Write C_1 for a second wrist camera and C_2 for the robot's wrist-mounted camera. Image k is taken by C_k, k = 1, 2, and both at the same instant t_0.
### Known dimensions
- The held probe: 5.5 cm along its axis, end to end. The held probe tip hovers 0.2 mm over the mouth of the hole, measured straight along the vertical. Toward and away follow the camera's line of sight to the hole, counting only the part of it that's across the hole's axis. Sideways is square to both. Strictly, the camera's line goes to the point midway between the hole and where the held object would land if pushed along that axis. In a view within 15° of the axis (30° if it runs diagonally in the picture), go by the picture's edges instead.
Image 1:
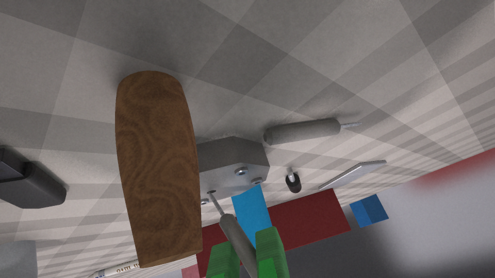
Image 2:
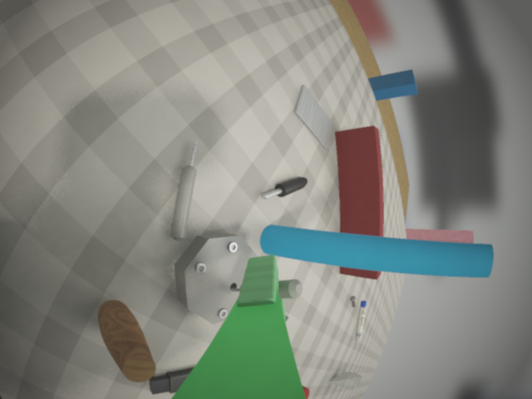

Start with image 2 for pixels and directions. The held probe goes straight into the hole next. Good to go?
Not yet. Tilt the held probe's back end 12° down in the image and 15° away from the camera, pivoting on its tip. Move the held probe 3 mm up in the image and 2 mm away from the camera. Then guide it straight in.
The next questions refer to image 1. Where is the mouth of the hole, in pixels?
(211, 191)
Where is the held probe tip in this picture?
(208, 191)
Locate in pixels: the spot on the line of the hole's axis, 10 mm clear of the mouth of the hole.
(215, 210)
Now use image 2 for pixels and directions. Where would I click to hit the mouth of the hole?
(233, 286)
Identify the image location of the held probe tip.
(230, 289)
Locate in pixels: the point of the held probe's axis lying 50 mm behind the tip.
(290, 289)
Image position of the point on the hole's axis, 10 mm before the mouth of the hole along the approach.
(244, 291)
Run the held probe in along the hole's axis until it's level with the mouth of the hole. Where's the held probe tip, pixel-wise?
(229, 289)
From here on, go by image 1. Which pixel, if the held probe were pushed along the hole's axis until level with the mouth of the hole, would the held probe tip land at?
(208, 191)
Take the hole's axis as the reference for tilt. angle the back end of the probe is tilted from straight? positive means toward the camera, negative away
+7°
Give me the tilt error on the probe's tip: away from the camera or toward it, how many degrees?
Away from the camera, 7°
